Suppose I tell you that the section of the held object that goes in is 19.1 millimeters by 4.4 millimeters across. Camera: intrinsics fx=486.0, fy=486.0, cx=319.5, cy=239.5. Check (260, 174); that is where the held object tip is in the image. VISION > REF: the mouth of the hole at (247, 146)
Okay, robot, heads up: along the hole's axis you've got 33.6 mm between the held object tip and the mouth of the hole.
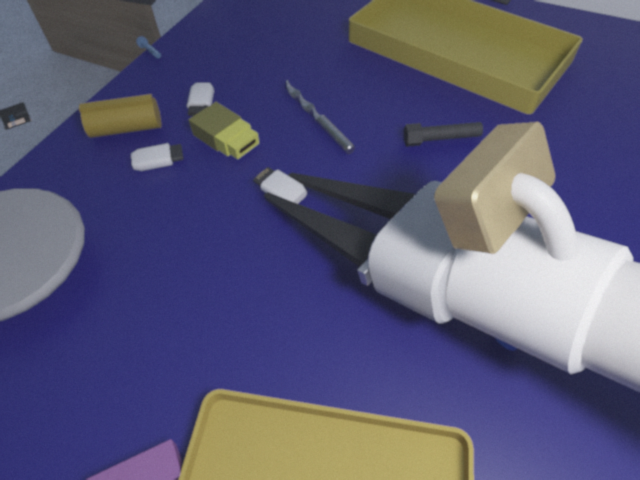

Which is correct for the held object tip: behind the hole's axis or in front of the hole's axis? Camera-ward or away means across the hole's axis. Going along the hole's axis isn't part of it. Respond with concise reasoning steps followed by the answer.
Tip at (260, 174), hole at (247, 146)
Gap along the axis ≈ 33.6 mm
Pushed straight in, it lands at (233, 156)
Its miss has a component of 6.5 px toward the viewer
Scale that way ≈ 0.71 px/mm
Offset = 6.5 / 0.71 = 9.2 mm
So: In front

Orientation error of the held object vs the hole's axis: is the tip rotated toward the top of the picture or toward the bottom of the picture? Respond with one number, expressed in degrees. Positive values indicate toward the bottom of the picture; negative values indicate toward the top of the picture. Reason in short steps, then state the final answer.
Tip at (260, 174)
30 mm back along its center line: (287, 191)
If it were straight, that would be at (286, 191)
The difference has a component of 0.9 px toward the top of the picture
At about 1.23 px/mm, that's 0.9 / 1.23 = 0.7 mm
Its tail end leans asin(0.7 / 30) = 1° that way, so its tip points toward the bottom of the picture
So: +1

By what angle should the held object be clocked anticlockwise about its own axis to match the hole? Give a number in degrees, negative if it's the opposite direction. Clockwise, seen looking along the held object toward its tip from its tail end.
-1
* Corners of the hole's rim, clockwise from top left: (239, 150), (255, 138), (255, 142), (240, 154)
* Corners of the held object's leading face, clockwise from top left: (252, 179), (268, 165), (268, 169), (253, 182)
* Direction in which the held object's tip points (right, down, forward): [-0.77, -0.51, 0.39]
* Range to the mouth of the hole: 44.0 cm
